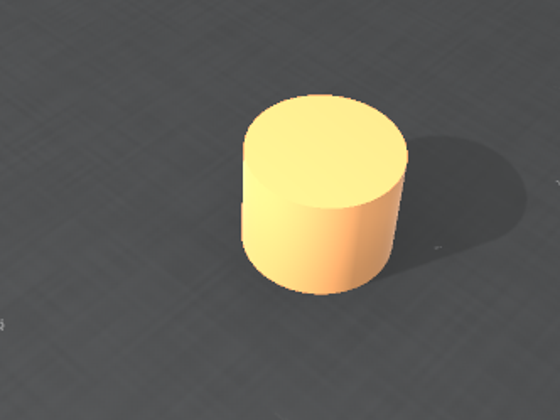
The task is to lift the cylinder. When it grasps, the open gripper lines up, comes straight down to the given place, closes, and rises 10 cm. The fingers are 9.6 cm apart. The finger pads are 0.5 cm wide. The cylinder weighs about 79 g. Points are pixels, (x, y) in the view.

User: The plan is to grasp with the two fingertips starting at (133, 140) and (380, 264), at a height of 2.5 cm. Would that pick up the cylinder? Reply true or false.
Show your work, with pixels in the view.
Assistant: Way in: clear.
The fingers overlap it by 1.6 cm from their tips.
They only catch its edge, so the first finger pushes it aside.
Answer: false
